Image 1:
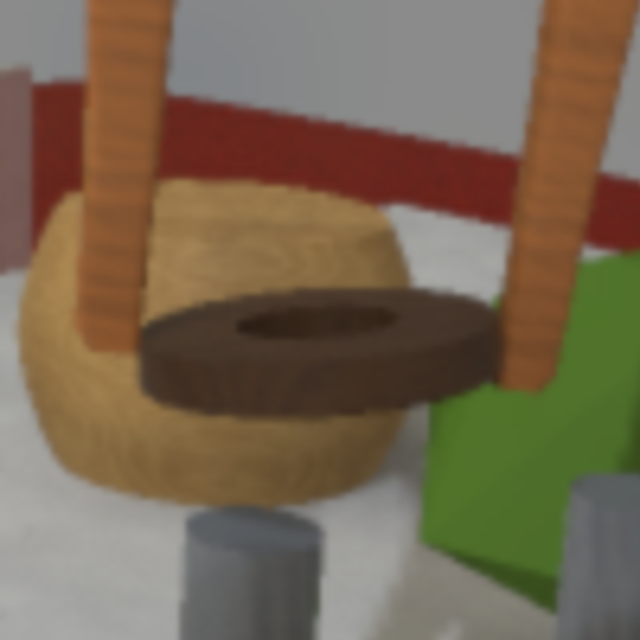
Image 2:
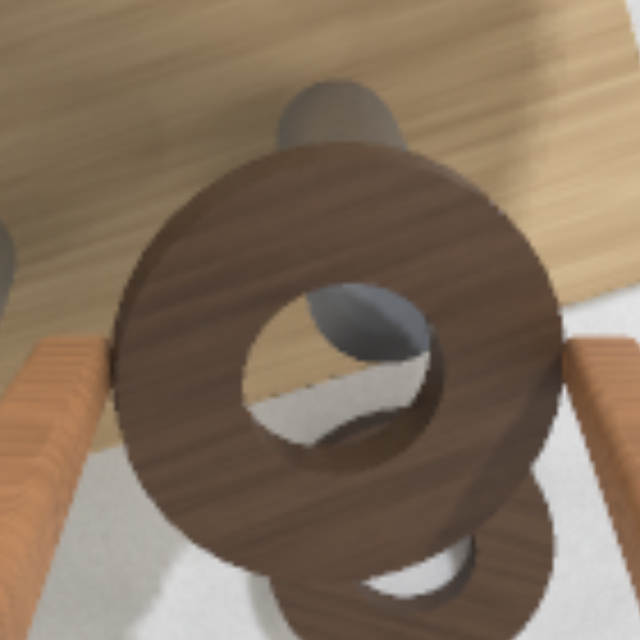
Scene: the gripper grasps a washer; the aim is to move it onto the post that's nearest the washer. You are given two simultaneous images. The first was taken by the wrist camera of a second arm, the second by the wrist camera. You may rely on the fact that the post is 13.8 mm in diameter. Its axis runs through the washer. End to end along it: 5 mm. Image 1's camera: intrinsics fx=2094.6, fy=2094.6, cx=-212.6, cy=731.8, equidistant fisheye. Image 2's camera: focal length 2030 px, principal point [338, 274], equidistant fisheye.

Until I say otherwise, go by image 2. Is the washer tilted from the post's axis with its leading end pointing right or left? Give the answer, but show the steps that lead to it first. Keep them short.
Leading end at [332, 355]
10 mm back along its center line: [357, 405]
If it were straight, that would be at [341, 398]
The difference has a component of 13.6 px right
At about 13.51 px/mm, that's 13.6 / 13.51 = 1.0 mm
Its tail end leans asin(1.0 / 10) = 6° that way, so its leading end points left
Final answer: Left

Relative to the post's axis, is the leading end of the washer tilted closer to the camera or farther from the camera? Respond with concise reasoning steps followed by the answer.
Leading end at [332, 355]
10 mm back along its center line: [357, 405]
If it were straight, that would be at [341, 398]
The difference has a component of 11.5 px farther from the camera
At about 12.66 px/mm, that's 11.5 / 12.66 = 0.9 mm
Its tail end leans asin(0.9 / 10) = 5° that way, so its leading end points closer to the camera
Final answer: Closer
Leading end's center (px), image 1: [320, 374]
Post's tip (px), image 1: [254, 529]
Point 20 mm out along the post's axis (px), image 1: [266, 330]
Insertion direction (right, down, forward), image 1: [0.02, 0.90, 0.43]
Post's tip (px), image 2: [386, 288]
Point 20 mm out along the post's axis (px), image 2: [410, 363]
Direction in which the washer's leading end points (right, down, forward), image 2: [-0.19, -0.34, 0.92]
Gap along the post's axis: 15.6 mm
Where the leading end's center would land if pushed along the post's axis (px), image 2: [319, 297]
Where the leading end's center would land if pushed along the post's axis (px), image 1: [310, 527]
